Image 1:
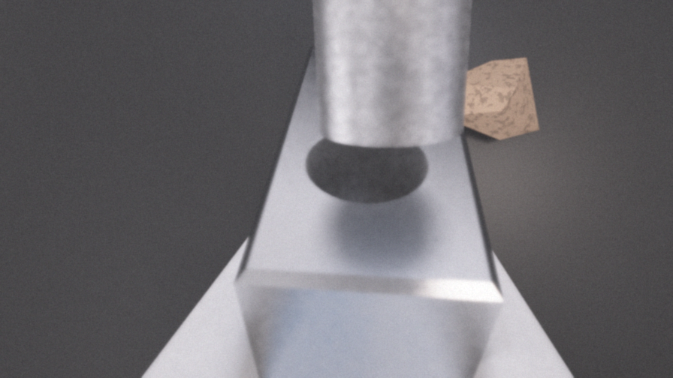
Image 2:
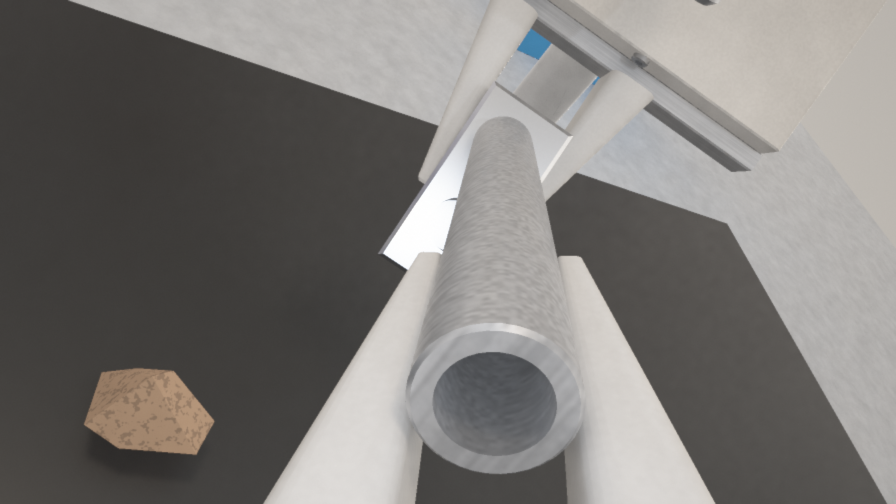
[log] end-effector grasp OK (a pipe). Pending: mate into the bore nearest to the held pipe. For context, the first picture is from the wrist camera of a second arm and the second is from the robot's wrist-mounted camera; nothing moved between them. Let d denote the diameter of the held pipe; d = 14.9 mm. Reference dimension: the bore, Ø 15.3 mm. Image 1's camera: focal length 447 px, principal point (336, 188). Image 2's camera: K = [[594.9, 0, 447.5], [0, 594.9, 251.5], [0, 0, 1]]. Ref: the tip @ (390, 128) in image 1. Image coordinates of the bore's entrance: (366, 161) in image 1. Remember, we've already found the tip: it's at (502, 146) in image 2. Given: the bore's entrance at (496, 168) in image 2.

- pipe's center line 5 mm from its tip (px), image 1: (390, 80)
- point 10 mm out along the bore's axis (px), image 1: (369, 89)
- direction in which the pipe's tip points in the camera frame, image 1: [0.04, 0.94, 0.35]
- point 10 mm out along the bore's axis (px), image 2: (502, 165)
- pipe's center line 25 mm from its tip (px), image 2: (501, 170)
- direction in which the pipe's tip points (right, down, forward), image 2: [0.09, -0.36, 0.93]
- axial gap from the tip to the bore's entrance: 0.77 cm
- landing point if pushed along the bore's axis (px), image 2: (498, 150)
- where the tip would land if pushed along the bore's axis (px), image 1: (385, 183)
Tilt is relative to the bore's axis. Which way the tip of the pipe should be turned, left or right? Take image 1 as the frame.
It should be turned to the left.
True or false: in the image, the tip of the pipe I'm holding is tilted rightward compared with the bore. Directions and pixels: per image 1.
True
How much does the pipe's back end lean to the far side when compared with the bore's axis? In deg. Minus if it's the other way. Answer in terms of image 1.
20
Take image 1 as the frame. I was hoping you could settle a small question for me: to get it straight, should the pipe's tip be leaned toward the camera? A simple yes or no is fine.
No
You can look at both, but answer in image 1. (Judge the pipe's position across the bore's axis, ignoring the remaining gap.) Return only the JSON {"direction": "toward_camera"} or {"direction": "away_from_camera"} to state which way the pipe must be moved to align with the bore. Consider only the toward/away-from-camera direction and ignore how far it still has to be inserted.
{"direction": "away_from_camera"}
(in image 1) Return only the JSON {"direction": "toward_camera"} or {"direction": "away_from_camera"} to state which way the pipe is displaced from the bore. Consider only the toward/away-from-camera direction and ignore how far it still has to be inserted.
{"direction": "toward_camera"}
